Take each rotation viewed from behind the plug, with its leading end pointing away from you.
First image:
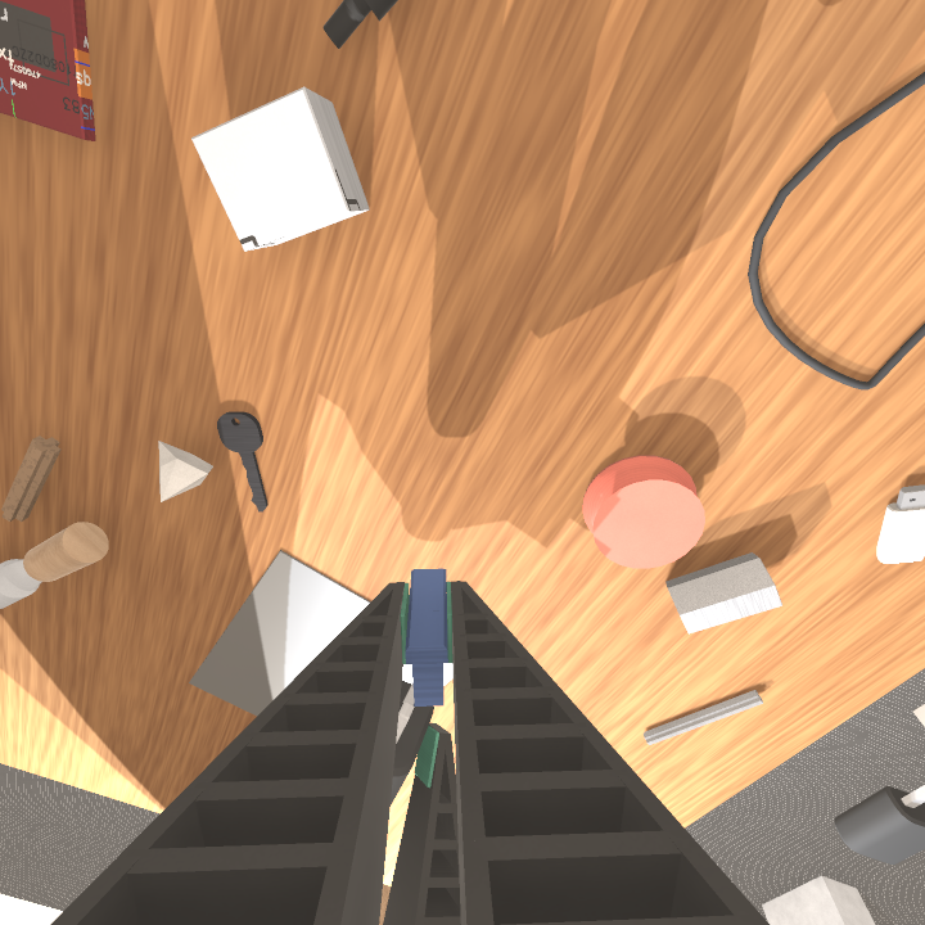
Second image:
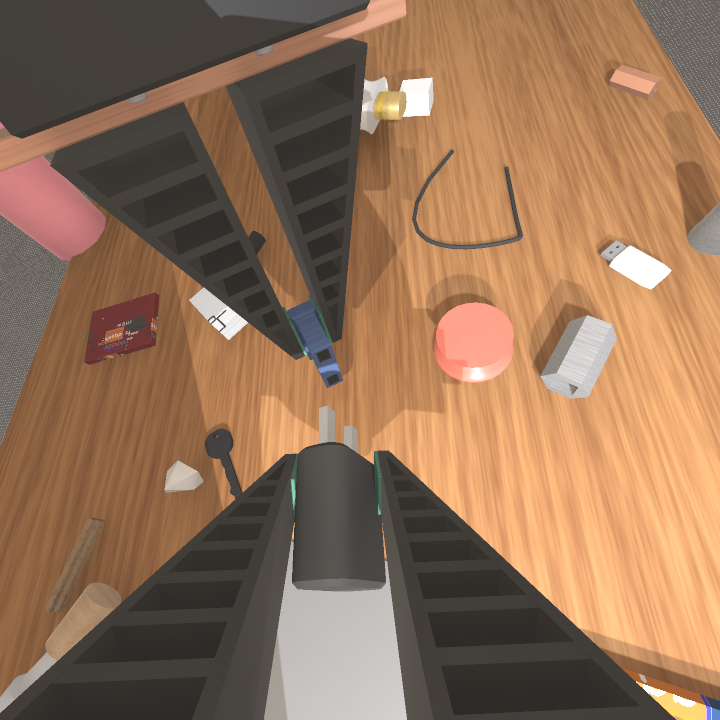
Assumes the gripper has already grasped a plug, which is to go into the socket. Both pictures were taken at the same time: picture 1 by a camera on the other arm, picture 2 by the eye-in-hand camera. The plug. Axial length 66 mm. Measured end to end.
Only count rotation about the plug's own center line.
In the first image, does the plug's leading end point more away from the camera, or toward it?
Toward
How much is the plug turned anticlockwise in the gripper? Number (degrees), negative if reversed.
+26
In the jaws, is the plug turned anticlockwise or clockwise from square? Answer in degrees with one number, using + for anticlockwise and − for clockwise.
+26
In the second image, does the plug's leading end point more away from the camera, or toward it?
Away
